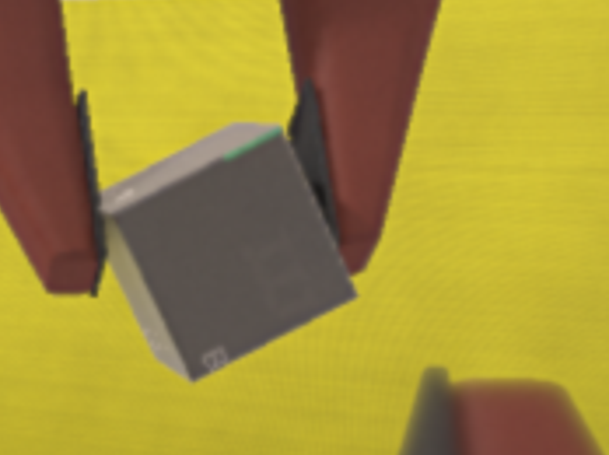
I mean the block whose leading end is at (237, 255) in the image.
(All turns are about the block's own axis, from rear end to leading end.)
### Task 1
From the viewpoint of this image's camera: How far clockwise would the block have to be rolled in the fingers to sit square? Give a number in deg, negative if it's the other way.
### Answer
24

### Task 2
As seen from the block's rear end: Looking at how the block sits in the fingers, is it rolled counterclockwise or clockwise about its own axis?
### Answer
Clockwise

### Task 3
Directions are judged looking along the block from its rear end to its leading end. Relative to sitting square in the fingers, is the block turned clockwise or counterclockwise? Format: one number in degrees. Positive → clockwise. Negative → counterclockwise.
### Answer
24
